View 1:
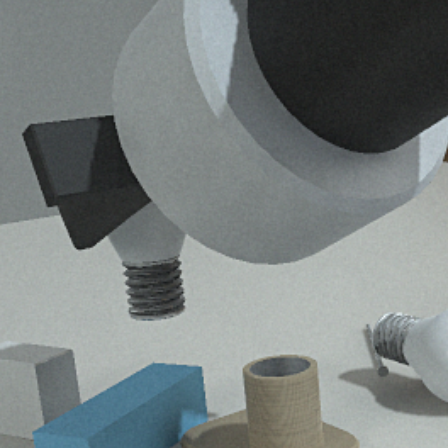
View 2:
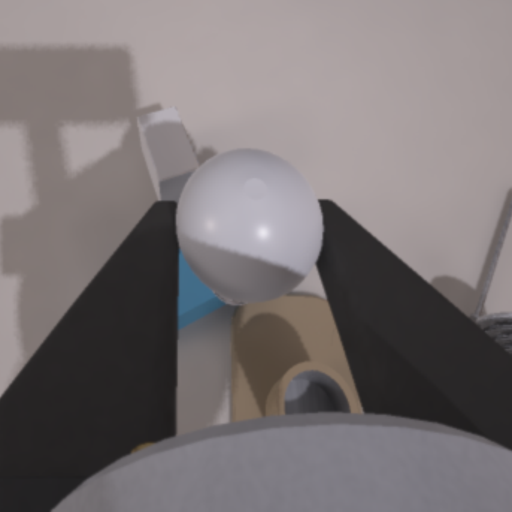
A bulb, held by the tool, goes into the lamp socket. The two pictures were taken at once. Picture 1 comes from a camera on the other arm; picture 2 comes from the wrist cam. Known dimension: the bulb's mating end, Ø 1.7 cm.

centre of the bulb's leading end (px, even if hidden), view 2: x=235, y=274
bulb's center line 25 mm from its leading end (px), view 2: x=243, y=240
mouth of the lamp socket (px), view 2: x=317, y=409
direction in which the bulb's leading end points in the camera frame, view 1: [0.07, 0.96, 0.27]
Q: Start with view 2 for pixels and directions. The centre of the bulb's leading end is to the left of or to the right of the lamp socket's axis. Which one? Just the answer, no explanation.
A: left
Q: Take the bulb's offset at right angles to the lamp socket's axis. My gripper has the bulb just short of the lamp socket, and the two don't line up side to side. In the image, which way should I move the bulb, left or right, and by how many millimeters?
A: Right, 21 mm
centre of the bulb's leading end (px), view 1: x=157, y=313
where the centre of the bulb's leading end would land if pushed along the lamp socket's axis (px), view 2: x=232, y=290
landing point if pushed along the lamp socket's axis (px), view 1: x=164, y=365
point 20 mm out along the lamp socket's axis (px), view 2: x=335, y=401
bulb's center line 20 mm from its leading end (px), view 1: x=149, y=245
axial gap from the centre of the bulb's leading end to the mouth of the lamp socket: 16 mm
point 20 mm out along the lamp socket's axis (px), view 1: x=273, y=299
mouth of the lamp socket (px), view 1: x=279, y=366
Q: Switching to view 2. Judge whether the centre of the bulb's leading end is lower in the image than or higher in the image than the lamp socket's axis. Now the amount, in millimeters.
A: 29 mm higher
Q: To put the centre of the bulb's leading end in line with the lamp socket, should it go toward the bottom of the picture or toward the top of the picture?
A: down
